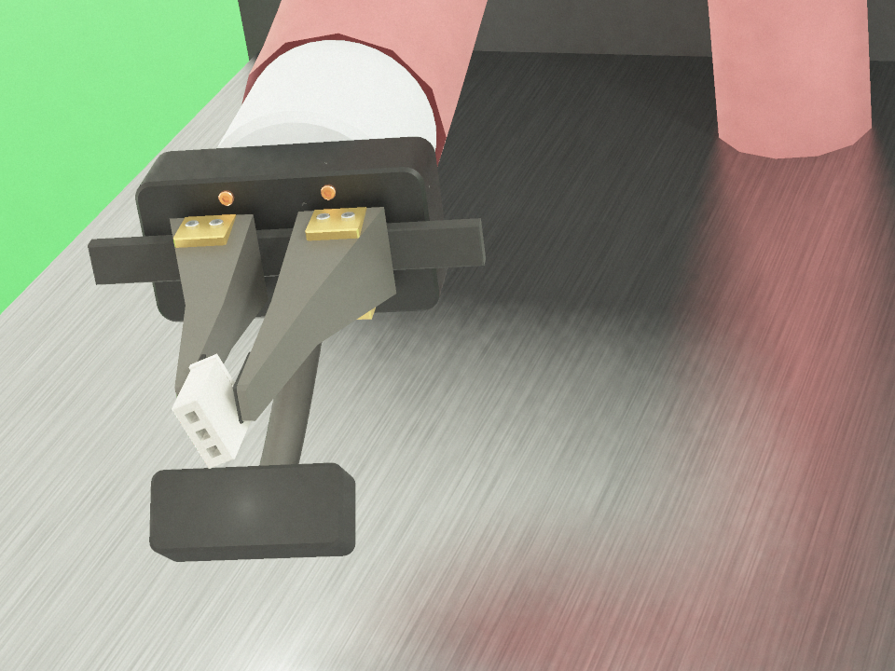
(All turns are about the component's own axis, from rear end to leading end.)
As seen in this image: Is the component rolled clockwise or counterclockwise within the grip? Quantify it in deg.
counterclockwise, 20 degrees
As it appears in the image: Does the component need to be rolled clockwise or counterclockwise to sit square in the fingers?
clockwise
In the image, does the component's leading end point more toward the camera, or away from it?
toward
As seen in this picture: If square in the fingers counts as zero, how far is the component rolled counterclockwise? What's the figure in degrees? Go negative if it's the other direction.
+20
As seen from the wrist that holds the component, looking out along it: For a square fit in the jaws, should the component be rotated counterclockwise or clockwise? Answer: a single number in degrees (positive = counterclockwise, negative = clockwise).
+20
